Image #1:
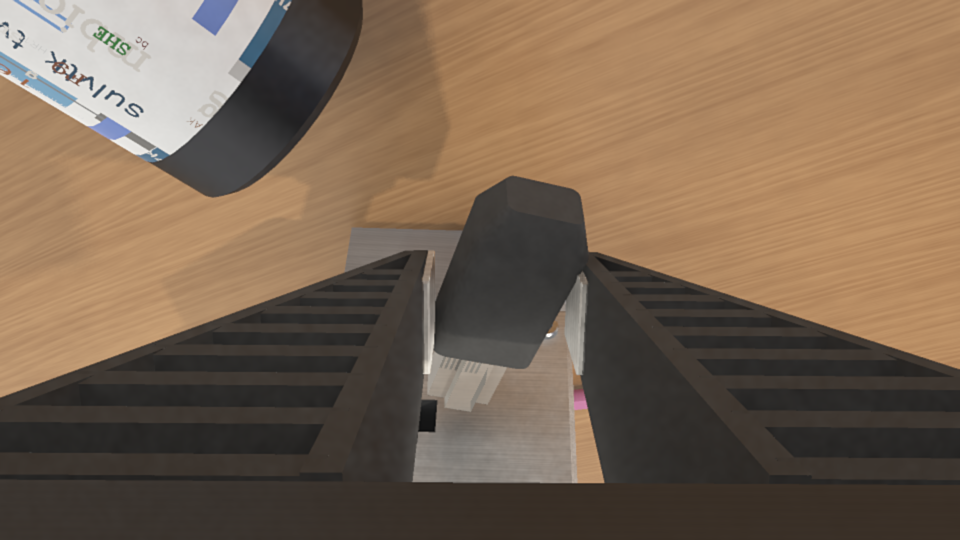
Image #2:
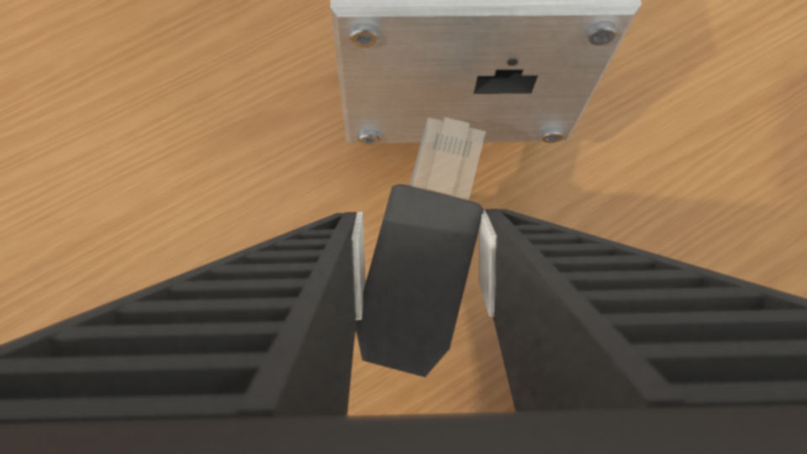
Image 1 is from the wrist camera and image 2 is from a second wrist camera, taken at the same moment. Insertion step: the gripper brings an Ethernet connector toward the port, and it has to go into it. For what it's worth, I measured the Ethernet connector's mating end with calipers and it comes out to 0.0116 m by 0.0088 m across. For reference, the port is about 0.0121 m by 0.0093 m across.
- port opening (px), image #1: (405, 414)
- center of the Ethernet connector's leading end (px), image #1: (457, 386)
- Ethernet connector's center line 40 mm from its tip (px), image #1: (526, 238)
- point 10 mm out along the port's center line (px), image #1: (402, 390)
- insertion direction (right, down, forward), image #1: [-0.01, 0.60, 0.80]
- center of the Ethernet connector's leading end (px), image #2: (456, 129)
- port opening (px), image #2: (505, 84)
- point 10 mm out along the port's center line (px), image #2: (508, 129)
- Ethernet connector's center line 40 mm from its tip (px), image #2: (405, 325)
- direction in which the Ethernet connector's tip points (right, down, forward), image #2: [0.25, -0.95, 0.20]
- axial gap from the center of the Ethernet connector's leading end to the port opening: 0.0088 m
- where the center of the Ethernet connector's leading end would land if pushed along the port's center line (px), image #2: (453, 90)
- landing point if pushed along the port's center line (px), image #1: (457, 407)
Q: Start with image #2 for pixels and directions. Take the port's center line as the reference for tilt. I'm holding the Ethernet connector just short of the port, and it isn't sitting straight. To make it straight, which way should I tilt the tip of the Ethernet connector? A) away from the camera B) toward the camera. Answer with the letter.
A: A
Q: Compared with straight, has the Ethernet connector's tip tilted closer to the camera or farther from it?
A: Closer to the camera.
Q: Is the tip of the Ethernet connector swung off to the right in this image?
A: Yes.
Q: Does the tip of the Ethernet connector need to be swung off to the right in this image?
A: No.
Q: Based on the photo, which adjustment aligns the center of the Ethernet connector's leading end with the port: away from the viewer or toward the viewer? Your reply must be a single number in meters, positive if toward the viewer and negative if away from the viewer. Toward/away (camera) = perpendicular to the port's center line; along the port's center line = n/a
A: 0.0003
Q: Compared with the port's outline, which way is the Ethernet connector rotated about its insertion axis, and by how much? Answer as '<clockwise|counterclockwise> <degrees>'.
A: counterclockwise 2
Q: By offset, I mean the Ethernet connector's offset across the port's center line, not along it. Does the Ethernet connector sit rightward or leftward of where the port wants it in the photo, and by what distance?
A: Leftward, 10.3 mm
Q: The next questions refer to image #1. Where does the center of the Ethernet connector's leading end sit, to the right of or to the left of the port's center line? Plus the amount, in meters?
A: right, 0.0103 m
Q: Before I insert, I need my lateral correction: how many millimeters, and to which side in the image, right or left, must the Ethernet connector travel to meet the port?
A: 10.3 mm, left
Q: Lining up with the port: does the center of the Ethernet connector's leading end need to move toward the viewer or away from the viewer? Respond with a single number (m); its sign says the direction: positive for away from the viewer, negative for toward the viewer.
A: -0.0005
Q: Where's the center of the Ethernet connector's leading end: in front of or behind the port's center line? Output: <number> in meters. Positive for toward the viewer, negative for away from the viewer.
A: -0.0005
